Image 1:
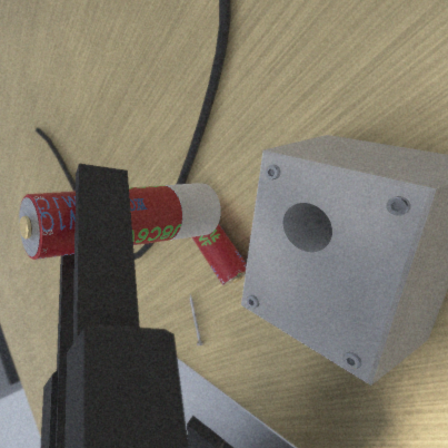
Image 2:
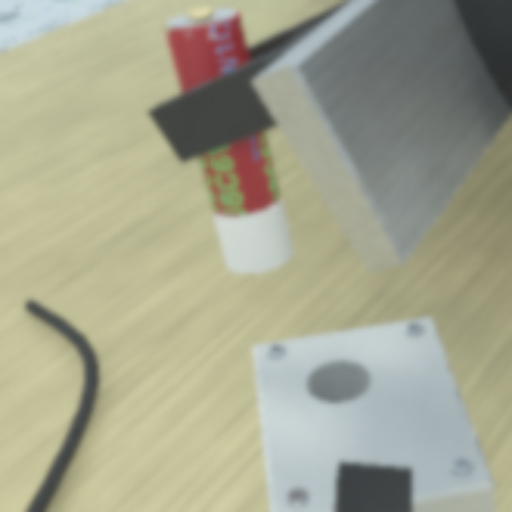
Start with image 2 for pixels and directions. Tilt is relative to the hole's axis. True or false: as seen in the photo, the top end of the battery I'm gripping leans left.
True
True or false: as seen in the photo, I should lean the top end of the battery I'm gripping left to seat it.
False
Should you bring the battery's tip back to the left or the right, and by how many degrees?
The left, 3.7°
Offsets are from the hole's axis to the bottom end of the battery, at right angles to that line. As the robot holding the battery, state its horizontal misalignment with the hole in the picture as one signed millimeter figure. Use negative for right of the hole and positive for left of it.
+13 mm
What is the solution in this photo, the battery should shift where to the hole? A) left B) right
B
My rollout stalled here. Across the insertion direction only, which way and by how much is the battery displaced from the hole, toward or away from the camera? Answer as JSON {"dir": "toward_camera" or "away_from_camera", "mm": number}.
{"dir": "away_from_camera", "mm": 9}
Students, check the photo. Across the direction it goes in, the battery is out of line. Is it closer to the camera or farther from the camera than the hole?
Farther
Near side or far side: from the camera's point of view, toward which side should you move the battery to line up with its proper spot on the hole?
Near side
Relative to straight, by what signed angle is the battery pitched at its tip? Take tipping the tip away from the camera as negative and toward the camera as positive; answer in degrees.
+7.7°
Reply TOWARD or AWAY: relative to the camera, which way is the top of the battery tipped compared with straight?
AWAY
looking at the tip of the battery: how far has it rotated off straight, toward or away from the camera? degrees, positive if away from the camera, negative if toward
-7.7°
